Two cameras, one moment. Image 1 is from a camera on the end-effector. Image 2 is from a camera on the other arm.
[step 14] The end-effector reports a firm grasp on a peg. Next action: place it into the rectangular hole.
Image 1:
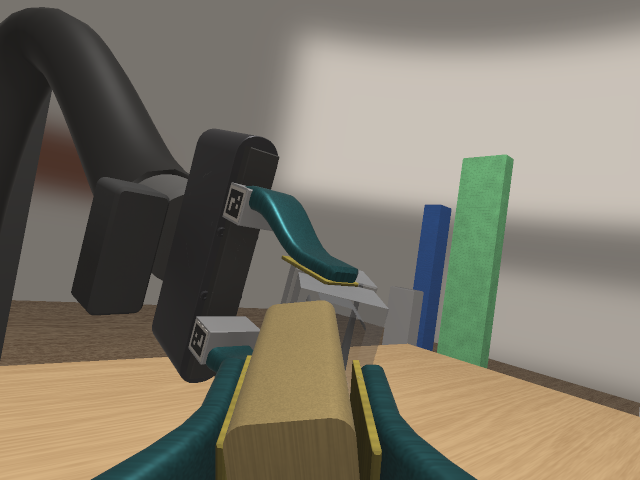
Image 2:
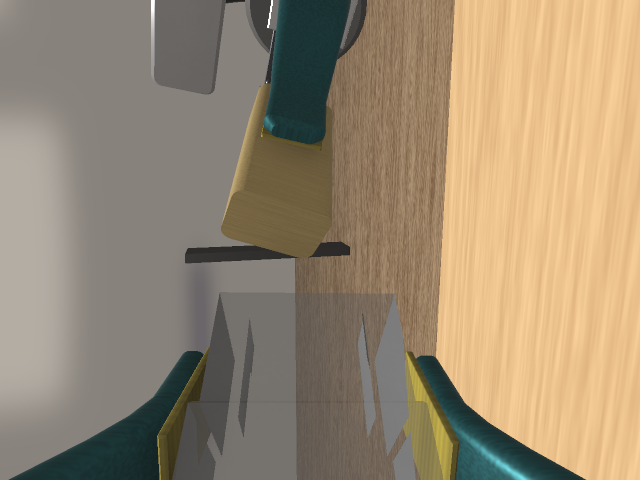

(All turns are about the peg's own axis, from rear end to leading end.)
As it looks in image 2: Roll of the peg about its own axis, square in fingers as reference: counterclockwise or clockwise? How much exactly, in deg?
clockwise, 8 deg
